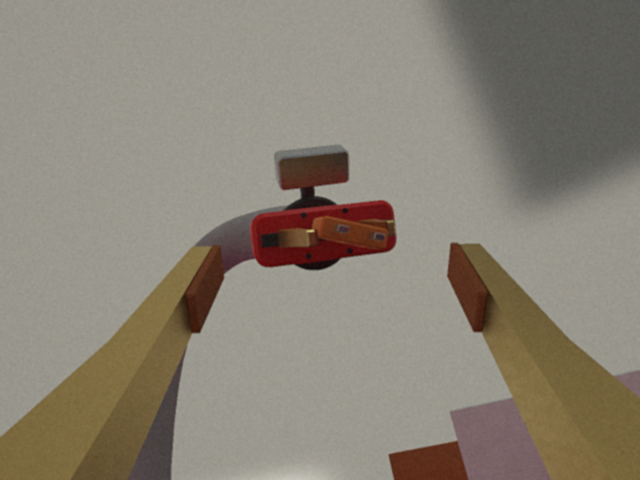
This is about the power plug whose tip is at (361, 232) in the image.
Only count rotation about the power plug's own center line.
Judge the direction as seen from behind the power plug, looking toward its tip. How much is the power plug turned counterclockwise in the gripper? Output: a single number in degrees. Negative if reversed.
18.5
